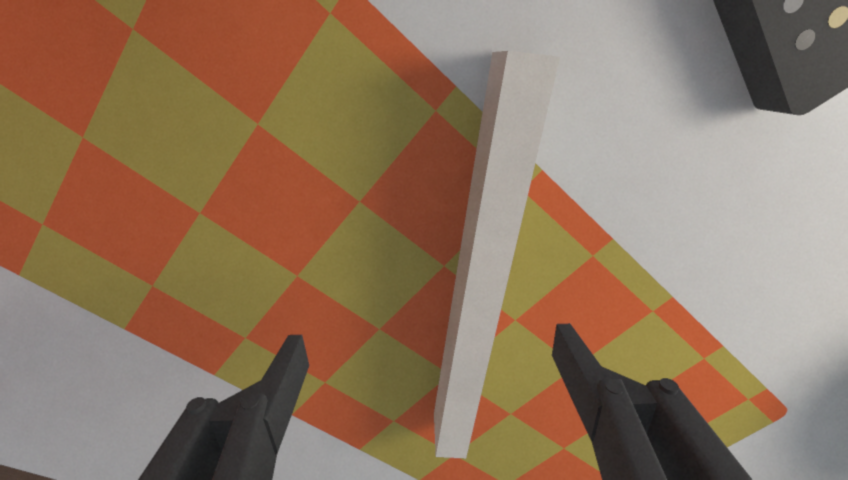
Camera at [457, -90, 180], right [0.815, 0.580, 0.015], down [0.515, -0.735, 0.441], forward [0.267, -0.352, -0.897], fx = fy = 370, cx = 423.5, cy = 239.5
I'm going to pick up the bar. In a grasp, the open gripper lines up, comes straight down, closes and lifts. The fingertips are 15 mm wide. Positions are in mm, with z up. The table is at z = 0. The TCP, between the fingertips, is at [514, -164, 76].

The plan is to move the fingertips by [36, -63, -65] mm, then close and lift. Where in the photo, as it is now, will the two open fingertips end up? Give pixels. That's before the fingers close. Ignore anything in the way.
[338, 365] and [487, 359]

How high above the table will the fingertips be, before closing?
11 mm

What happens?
It swings in the fingers, since they grip too far from its center of mass.
